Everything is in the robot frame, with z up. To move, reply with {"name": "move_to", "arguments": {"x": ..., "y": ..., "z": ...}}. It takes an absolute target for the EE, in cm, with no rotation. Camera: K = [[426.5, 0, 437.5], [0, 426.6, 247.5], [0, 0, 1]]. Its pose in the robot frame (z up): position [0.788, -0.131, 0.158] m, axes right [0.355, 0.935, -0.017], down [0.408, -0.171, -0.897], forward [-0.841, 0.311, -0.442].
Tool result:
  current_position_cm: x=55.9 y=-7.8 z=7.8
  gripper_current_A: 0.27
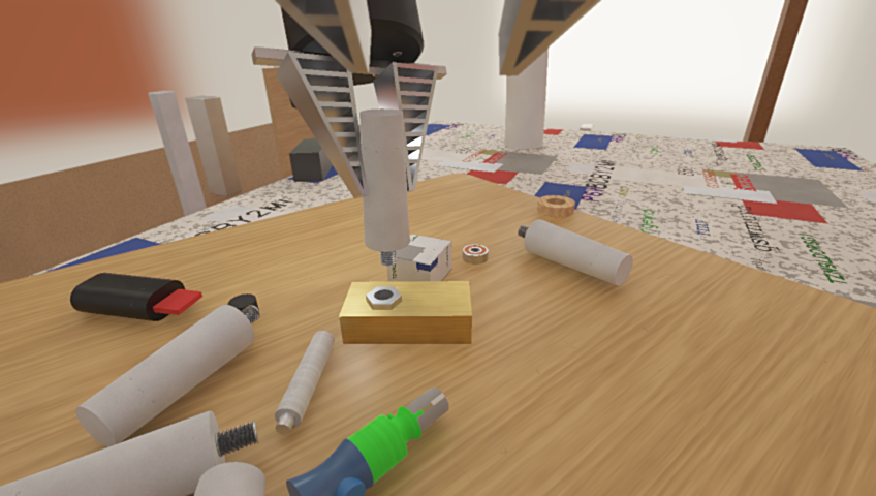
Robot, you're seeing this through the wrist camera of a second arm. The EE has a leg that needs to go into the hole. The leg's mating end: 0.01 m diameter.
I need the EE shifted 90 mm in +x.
{"name": "move_to", "arguments": {"x": 64.9, "y": -7.8, "z": 7.8}}
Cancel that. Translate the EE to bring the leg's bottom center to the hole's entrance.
{"name": "move_to", "arguments": {"x": 58.0, "y": -8.7, "z": 6.9}}
